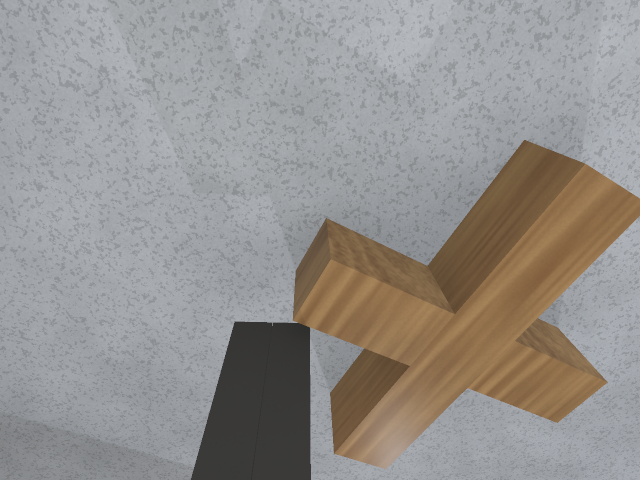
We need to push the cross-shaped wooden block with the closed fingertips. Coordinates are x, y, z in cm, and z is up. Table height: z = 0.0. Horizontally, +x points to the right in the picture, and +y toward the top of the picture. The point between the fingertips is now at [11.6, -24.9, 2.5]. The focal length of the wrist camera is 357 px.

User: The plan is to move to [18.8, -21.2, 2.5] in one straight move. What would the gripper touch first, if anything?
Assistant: The cross-shaped wooden block

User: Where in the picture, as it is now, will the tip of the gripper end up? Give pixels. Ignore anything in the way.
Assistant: [478, 249]
